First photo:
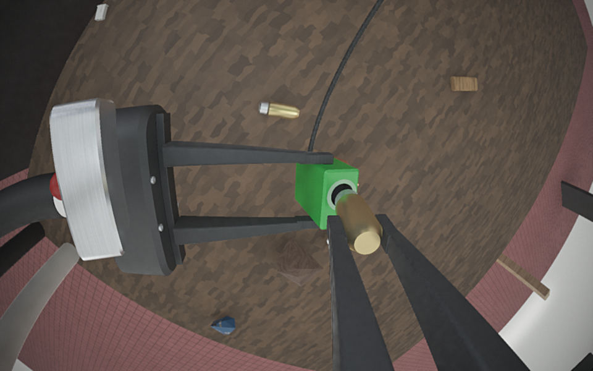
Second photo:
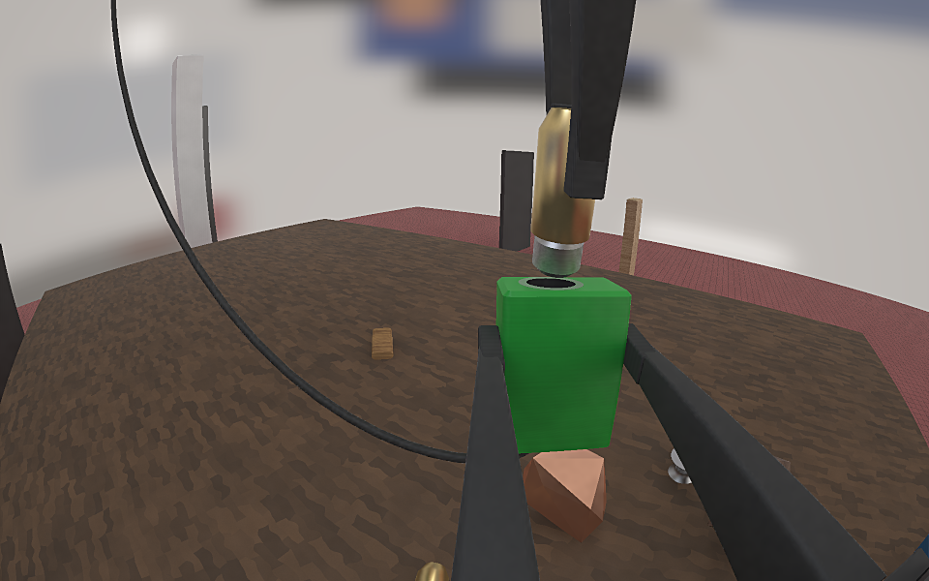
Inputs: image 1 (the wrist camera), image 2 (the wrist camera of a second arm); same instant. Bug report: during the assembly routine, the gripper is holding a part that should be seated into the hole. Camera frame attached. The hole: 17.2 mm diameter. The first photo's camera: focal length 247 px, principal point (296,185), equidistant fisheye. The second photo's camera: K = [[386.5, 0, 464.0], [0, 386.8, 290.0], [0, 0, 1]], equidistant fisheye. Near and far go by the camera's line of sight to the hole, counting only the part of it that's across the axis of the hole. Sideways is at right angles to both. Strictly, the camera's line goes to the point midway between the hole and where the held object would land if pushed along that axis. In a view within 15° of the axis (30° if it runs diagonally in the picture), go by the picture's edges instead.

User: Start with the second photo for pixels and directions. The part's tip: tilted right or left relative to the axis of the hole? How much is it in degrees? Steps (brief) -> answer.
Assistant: Tip at (555,269)
20 mm back along its center line: (562,215)
If it were straight, that would be at (556,211)
The difference has a component of 5.2 px right
At about 2.98 px/mm, that's 5.2 / 2.98 = 1.7 mm
Its tail end leans asin(1.7 / 20) = 5° that way, so its tip points left
So: 5° left
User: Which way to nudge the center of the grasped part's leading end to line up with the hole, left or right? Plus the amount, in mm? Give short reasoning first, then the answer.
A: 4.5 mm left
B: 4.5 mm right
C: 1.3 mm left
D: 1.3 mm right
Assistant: Tip at (555,269), hole at (550,282)
Gap along the axis ≈ 4.3 mm
Pushed straight in, it lands at (554,282)
Its miss has a component of 3.7 px right
Scale that way ≈ 2.86 px/mm
Offset = 3.7 / 2.86 = 1.3 mm
So: C
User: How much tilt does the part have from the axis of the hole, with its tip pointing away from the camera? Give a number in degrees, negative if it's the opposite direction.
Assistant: 17
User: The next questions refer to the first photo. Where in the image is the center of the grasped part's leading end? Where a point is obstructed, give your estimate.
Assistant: (346,199)
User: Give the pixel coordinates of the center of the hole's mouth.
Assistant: (342,195)
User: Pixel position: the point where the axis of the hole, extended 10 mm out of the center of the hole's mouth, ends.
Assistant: (349,200)
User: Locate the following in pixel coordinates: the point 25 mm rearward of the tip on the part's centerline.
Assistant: (354,216)
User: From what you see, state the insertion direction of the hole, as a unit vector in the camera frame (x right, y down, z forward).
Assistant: [-0.31, -0.31, 0.90]
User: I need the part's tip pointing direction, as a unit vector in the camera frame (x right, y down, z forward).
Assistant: [0.00, -0.33, 0.94]
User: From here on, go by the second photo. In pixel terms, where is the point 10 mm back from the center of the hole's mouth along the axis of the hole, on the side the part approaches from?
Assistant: (552,254)
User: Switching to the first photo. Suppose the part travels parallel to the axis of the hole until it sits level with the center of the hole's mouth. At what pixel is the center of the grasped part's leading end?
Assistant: (343,197)
